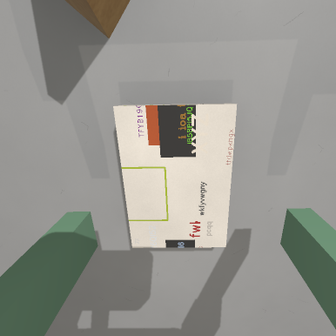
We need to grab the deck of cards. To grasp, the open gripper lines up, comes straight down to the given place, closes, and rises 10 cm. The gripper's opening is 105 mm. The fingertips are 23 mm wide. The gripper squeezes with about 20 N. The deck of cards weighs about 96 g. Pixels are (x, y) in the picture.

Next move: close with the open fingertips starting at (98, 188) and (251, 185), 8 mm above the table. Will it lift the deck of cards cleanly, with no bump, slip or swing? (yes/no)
yes
